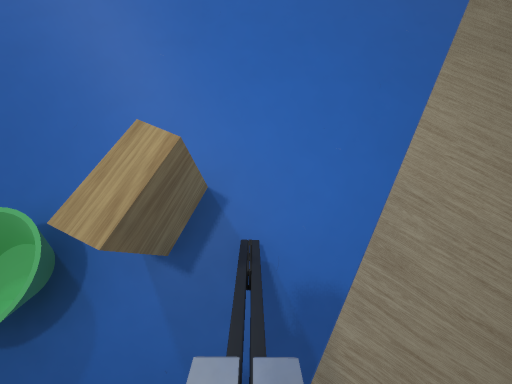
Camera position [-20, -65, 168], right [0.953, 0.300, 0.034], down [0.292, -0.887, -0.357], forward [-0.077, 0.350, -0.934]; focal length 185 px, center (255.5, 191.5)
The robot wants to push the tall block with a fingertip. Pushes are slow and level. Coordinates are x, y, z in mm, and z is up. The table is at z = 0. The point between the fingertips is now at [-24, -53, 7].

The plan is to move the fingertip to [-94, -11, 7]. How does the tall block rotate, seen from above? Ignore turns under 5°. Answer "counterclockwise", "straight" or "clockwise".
counterclockwise
